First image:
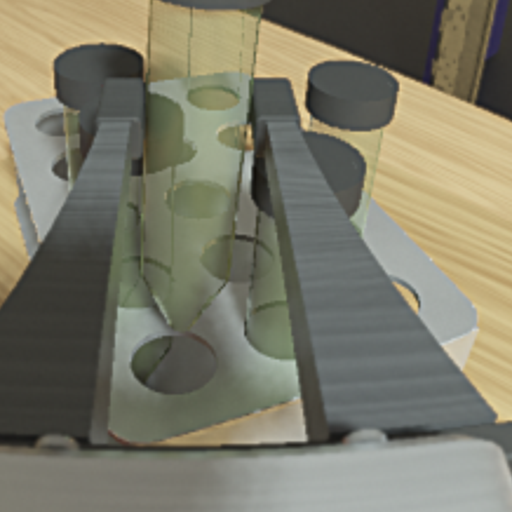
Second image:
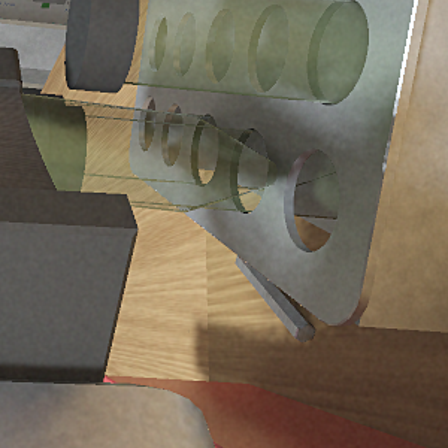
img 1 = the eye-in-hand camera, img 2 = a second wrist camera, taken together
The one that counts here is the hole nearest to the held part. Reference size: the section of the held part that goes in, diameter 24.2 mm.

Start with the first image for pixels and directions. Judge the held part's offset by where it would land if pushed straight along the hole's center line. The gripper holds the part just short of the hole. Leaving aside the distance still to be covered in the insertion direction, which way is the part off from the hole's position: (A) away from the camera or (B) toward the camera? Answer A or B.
A

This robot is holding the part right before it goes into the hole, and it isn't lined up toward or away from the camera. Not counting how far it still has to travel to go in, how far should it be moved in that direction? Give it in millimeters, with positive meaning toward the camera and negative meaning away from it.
+7.6 mm

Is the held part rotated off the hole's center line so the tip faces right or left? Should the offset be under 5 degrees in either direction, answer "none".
none

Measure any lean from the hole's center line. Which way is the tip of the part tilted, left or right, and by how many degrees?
Left, 2 degrees

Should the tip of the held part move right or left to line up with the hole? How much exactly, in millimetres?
Left, 2.0 mm

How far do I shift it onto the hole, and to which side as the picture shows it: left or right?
2.0 mm to the left
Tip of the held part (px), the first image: [181, 324]
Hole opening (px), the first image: [173, 361]
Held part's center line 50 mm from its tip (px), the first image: [191, 183]
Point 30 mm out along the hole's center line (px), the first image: [174, 286]
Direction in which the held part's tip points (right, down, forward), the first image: [-0.08, 0.87, 0.49]
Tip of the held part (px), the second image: [271, 174]
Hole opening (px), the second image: [309, 200]
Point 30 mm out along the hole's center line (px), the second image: [189, 190]
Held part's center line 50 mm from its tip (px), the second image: [76, 150]
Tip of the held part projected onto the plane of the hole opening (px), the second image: [299, 176]
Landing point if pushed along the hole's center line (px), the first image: [180, 341]
